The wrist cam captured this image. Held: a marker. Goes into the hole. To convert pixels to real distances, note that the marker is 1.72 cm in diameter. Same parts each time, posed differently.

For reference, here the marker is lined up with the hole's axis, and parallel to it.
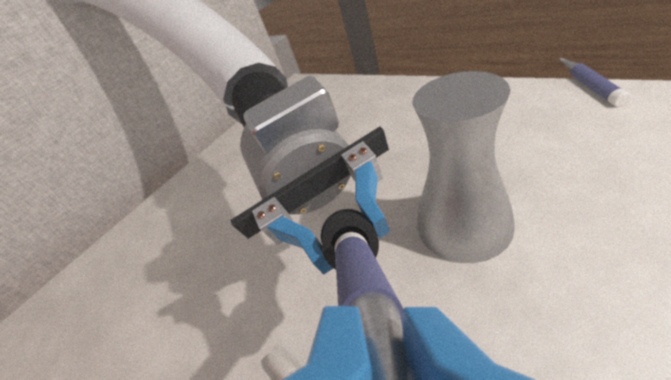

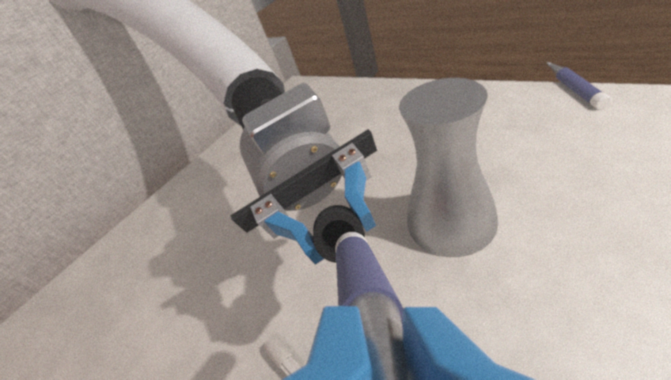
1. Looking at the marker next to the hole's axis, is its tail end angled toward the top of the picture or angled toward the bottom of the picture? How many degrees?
0°
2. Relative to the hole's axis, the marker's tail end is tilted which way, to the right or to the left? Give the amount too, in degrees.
0°
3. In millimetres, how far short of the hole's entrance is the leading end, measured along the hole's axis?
Can't tell exactly from nearly end-on: about 24 to 45 mm. A side view would help.

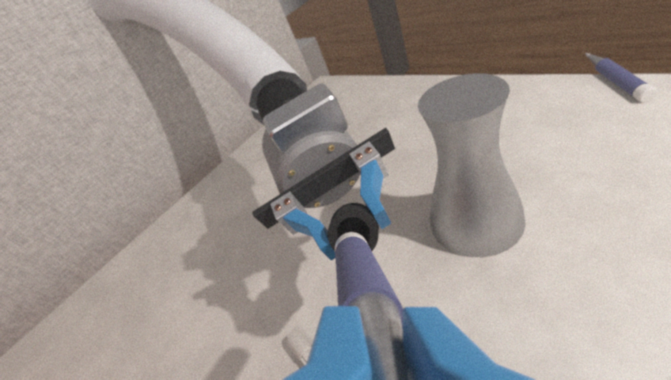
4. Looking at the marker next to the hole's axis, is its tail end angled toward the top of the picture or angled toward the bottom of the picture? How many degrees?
0°
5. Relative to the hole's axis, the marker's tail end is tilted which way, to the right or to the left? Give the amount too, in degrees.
6° right
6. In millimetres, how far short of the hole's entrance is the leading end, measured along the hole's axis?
Can't tell exactly from nearly end-on: about 28 to 49 mm. A side view would help.

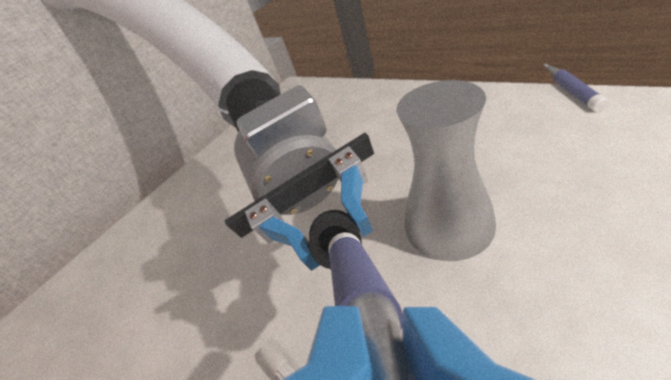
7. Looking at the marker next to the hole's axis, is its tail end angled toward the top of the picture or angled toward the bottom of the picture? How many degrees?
0°
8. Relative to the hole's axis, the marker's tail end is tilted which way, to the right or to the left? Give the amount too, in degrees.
1° right
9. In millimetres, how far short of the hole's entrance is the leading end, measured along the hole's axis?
Can't tell exactly from nearly end-on: about 20 to 40 mm. A side view would help.

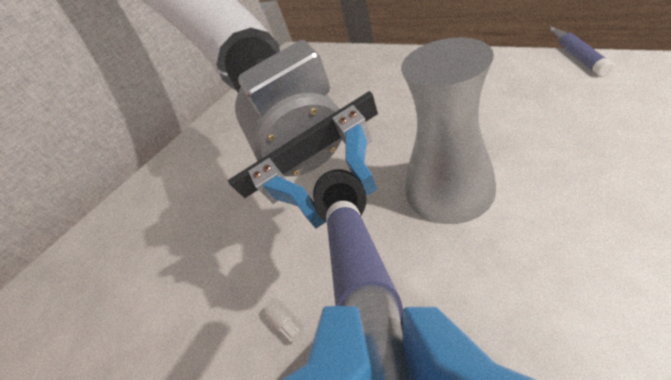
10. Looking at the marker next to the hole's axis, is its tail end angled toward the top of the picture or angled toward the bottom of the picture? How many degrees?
5° down
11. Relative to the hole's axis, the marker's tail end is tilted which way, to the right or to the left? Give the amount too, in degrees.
1° right
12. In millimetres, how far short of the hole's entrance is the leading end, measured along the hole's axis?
Can't tell exactly from nearly end-on: about 24 to 44 mm. A side view would help.

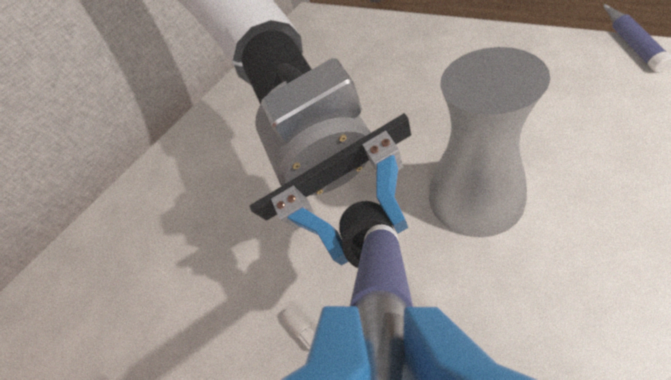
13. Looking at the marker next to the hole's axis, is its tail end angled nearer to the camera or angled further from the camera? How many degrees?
12° nearer
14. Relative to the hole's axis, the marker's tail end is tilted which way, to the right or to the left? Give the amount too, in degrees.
5° left
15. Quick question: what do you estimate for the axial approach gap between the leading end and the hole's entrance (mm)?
12.2

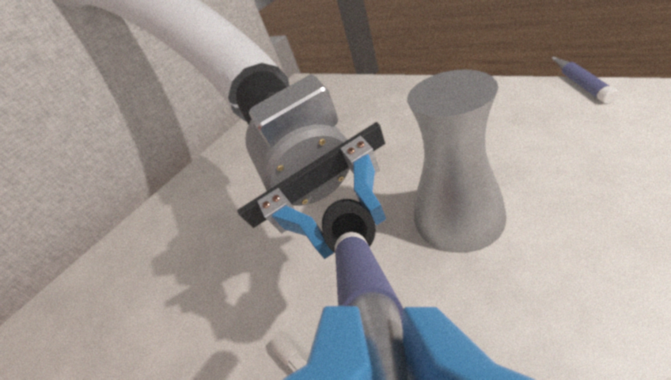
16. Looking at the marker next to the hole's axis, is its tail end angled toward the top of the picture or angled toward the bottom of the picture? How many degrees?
0°
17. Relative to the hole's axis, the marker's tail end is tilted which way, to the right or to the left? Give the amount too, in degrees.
0°
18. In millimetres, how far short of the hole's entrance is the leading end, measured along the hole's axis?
Can't tell exactly from nearly end-on: about 20 to 41 mm. A side view would help.

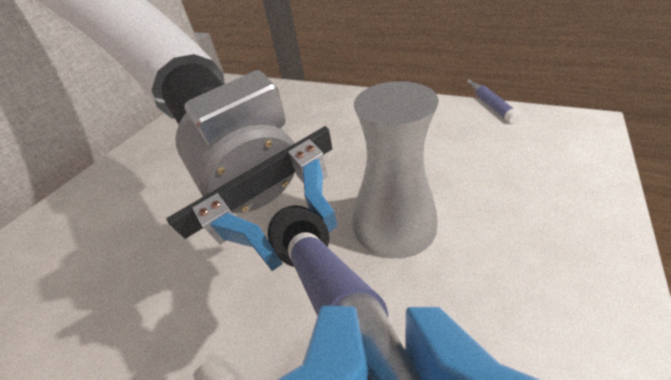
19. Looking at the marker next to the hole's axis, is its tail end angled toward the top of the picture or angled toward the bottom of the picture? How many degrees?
2° down
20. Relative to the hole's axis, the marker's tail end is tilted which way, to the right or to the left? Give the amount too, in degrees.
0°
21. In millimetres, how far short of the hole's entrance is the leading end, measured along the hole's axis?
Can't tell exactly from nearly end-on: about 10 to 30 mm. A side view would help.
